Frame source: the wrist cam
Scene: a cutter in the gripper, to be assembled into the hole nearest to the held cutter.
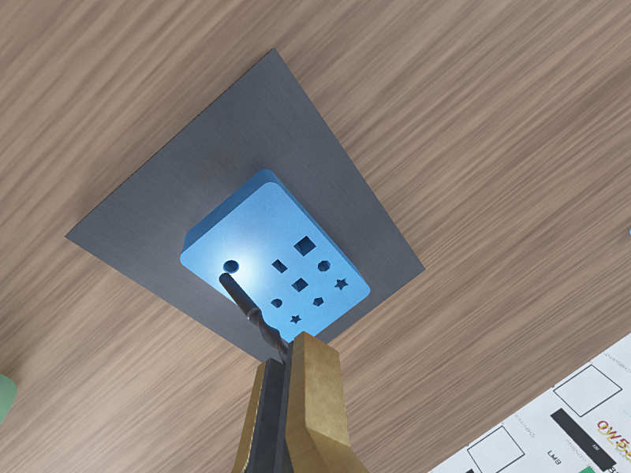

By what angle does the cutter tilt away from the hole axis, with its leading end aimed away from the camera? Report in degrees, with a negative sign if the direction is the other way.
+8
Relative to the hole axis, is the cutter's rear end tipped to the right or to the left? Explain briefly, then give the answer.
Leading end at [224, 277]
50 mm back along its center line: [277, 342]
If it were straight, that would be at [223, 372]
The difference has a component of 54.7 px to the right
At about 3.31 px/mm, that's 54.7 / 3.31 = 16.5 mm
Its rear end leans asin(16.5 / 50) = 19° that way, so its leading end points to the left
So: right
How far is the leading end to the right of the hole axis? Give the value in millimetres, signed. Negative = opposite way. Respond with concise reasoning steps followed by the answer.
Leading end at [224, 277], hole at [231, 266]
Gap along the axis ≈ 4.3 mm
Pushed straight in, it lands at [224, 272]
Its miss has a component of 6.8 px to the left
Scale that way ≈ 2.29 px/mm
Offset = 6.8 / 2.29 = 3.0 mm
So: -3.0
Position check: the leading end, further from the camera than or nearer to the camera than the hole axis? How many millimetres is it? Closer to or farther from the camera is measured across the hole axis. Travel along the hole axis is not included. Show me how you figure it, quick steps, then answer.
Leading end at [224, 277], hole at [231, 266]
Gap along the axis ≈ 4.3 mm
Pushed straight in, it lands at [224, 272]
Its miss has a component of 5.3 px further from the camera
Scale that way ≈ 1.85 px/mm
Offset = 5.3 / 1.85 = 2.9 mm
So: further, 2.9 mm
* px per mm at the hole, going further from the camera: 1.9
